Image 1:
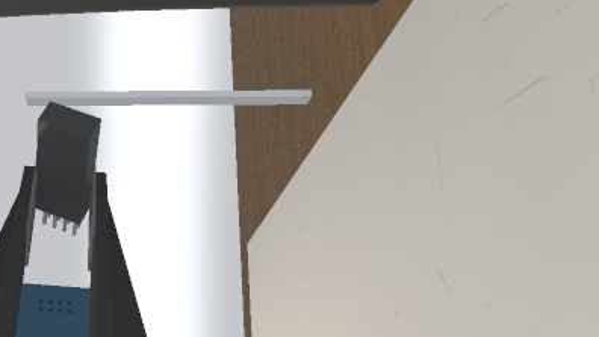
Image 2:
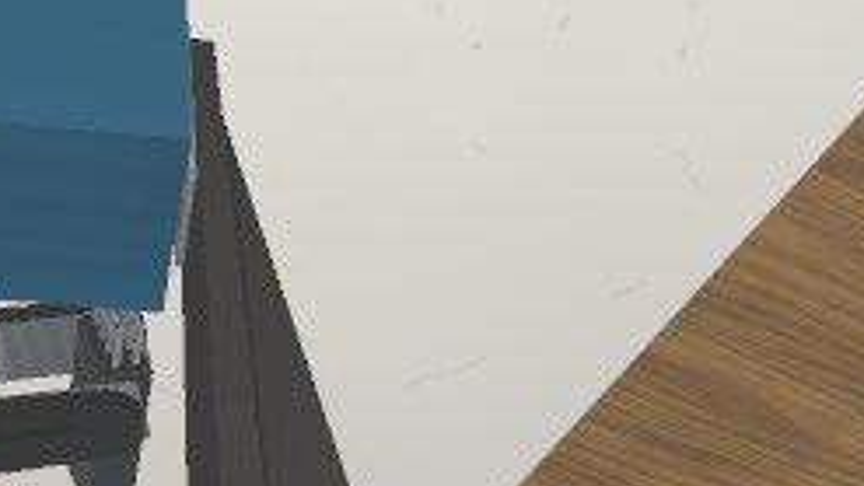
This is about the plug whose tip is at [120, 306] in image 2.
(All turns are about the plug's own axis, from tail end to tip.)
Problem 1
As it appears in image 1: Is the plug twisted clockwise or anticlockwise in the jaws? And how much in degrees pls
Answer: clockwise, 19.6 degrees
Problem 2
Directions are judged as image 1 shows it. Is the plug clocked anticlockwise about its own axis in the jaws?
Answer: no
